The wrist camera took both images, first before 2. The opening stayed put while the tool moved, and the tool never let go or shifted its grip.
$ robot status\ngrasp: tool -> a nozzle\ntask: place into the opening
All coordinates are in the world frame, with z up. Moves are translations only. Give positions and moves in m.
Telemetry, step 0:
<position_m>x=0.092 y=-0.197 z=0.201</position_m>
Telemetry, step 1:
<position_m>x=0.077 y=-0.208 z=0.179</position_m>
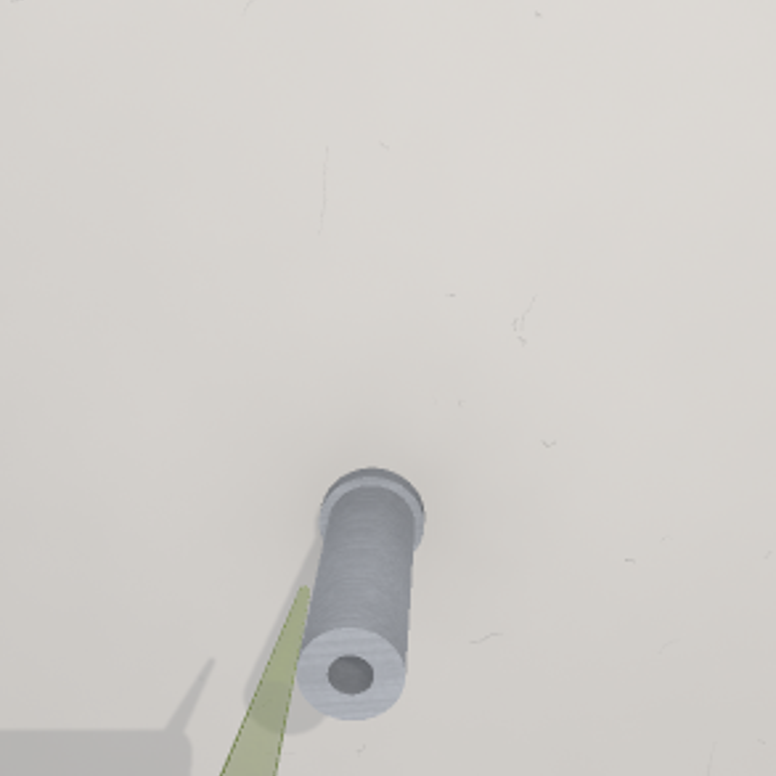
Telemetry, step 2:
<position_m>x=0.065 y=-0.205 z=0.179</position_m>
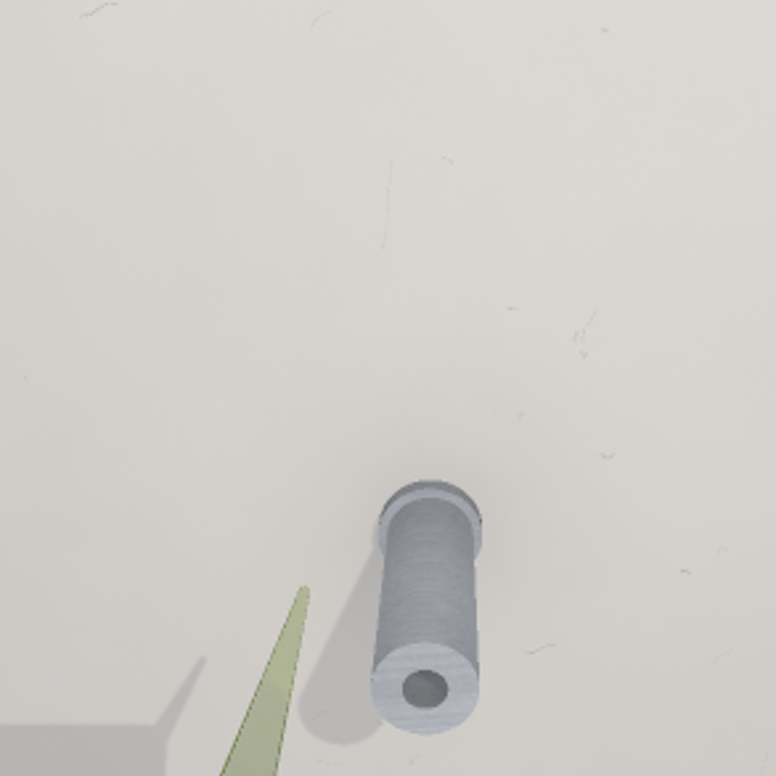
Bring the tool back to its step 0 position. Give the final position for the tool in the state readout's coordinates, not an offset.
x=0.092 y=-0.197 z=0.201
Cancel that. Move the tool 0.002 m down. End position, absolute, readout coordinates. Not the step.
x=0.065 y=-0.205 z=0.177
